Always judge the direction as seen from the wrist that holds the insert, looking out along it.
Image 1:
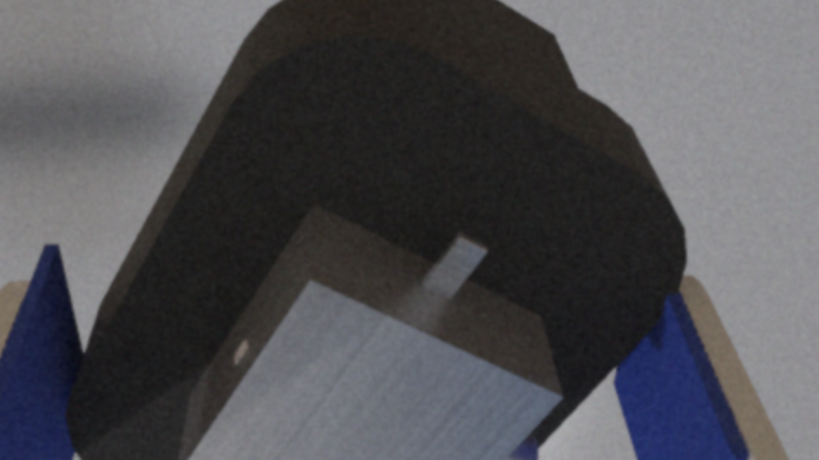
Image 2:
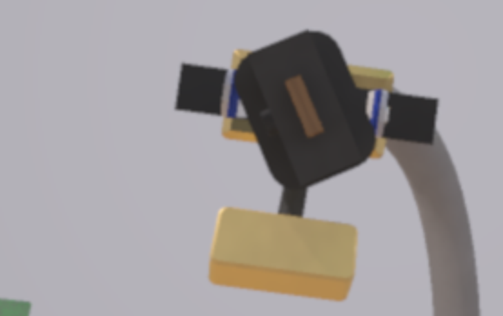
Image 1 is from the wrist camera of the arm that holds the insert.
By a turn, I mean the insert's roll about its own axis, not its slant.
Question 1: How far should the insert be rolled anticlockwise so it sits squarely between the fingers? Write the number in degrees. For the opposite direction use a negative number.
30.5
